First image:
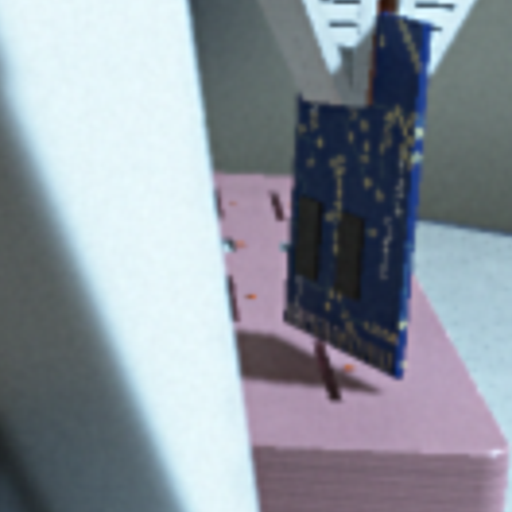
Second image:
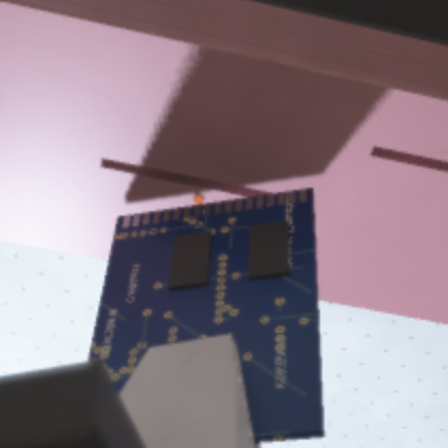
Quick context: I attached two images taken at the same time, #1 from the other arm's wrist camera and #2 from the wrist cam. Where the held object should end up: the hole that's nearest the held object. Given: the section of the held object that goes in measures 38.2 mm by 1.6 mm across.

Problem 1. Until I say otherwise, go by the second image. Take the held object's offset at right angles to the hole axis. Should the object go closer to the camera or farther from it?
Closer

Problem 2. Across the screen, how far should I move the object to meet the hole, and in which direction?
3 mm to the left

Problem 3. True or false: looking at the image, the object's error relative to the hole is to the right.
True

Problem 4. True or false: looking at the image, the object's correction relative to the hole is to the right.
False

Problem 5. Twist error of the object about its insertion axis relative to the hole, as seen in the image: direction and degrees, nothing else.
counterclockwise 24.4°

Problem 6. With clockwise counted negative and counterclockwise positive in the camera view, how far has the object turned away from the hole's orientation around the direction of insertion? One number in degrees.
+24.4°

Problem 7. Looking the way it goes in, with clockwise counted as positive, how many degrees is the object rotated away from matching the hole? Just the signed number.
-24.4
